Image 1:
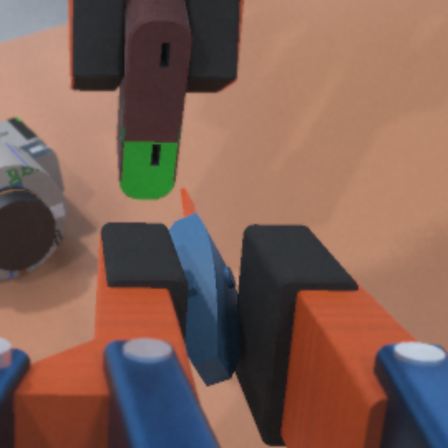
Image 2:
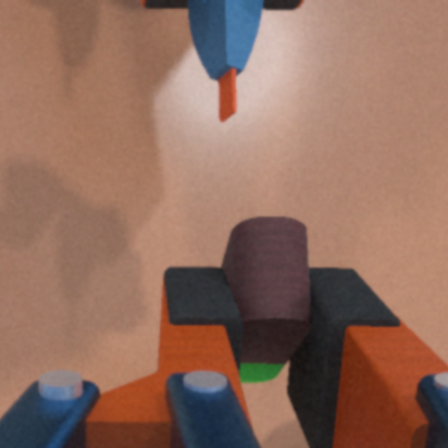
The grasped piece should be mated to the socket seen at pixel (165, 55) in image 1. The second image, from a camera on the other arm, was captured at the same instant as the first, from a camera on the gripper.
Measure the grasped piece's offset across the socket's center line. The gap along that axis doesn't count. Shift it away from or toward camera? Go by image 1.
Toward
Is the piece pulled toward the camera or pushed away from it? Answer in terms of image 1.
pushed
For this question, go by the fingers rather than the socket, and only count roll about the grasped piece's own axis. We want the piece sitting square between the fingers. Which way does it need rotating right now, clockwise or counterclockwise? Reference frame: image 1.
It needs rotating clockwise, by 29°.
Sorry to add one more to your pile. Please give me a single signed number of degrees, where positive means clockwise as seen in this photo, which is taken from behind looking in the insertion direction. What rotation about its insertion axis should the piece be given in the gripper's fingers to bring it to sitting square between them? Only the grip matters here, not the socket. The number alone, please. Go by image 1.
29
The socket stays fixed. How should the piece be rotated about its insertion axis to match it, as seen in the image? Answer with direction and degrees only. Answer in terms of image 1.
clockwise 29 degrees
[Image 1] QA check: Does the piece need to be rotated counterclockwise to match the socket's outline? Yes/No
No
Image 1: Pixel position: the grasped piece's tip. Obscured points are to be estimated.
(187, 196)
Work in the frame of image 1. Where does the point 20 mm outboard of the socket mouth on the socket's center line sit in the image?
(173, 115)
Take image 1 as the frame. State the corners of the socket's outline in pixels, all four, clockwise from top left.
(162, 43), (170, 43), (167, 67), (160, 67)
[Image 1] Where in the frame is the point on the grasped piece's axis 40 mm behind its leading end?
(211, 369)
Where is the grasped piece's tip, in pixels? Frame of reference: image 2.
(228, 116)
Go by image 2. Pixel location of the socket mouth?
(258, 234)
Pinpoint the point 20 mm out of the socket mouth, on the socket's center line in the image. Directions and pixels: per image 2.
(254, 119)
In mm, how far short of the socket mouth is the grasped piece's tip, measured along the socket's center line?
27.2 mm
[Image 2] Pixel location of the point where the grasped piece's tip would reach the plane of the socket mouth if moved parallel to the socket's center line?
(231, 261)
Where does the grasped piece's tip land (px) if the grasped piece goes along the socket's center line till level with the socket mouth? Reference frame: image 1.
(175, 110)
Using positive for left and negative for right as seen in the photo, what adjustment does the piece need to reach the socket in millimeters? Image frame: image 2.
-4.5 mm
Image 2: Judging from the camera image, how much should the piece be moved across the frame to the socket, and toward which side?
4.5 mm toward the right
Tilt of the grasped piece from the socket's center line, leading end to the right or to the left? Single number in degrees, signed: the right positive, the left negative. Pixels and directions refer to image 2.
0
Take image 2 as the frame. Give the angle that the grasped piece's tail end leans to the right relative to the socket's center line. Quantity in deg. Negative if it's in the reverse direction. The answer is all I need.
0
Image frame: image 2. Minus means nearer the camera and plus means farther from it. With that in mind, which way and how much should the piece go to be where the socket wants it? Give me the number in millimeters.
-10.8 mm
